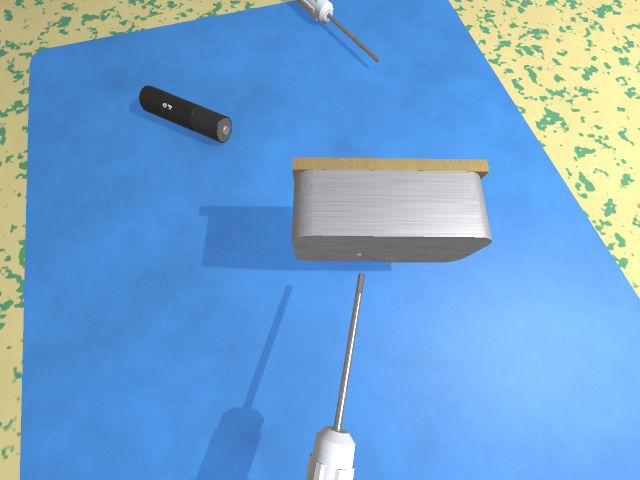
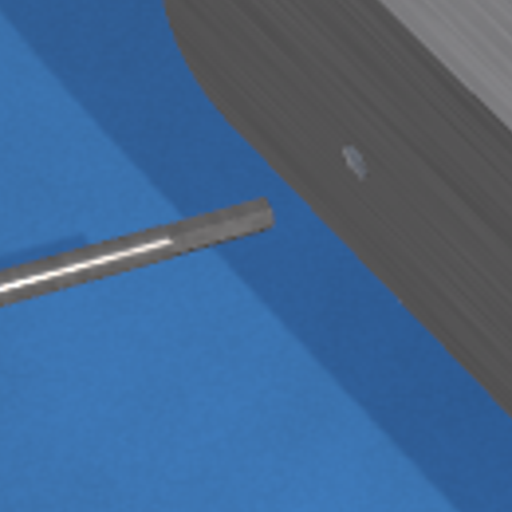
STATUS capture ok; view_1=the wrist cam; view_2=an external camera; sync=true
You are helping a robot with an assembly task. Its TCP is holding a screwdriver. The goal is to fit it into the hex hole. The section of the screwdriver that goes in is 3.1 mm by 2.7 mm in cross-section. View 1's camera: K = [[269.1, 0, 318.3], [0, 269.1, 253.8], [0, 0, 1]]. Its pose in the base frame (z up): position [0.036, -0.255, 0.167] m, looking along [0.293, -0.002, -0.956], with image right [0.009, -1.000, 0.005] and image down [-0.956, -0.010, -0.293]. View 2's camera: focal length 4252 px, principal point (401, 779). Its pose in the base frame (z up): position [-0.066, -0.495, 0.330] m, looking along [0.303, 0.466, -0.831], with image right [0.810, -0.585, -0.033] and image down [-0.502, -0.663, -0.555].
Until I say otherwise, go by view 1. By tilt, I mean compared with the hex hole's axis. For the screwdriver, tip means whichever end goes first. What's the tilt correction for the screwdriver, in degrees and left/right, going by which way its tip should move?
11° left
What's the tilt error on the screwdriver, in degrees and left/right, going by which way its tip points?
11° right
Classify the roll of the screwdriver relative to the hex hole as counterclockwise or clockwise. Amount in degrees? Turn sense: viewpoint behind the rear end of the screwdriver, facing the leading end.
Can't tell exactly from this view: somewhere between 24° clockwise and 13° counterclockwise. I'd look again from closer, or from another side.
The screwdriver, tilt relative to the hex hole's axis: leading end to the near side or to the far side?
Far side
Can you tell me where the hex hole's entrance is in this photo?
(360, 254)
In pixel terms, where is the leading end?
(361, 273)
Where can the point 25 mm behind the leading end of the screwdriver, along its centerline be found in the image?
(353, 326)
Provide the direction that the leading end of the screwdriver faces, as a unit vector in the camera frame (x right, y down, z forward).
[0.21, -0.90, 0.38]
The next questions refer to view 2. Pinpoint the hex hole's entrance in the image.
(354, 161)
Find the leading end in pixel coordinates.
(269, 212)
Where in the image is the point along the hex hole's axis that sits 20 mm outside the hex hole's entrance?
(172, 264)
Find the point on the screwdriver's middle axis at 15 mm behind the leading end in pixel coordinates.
(113, 256)
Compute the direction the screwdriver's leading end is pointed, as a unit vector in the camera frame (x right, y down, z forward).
[0.91, -0.30, 0.29]
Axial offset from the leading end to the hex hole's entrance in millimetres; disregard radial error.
9.8 mm
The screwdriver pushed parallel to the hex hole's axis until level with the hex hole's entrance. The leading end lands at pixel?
(358, 162)
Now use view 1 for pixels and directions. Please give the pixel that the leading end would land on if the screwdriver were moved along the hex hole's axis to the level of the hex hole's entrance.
(361, 254)
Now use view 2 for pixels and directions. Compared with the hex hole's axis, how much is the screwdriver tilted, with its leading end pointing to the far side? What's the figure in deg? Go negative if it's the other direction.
-2
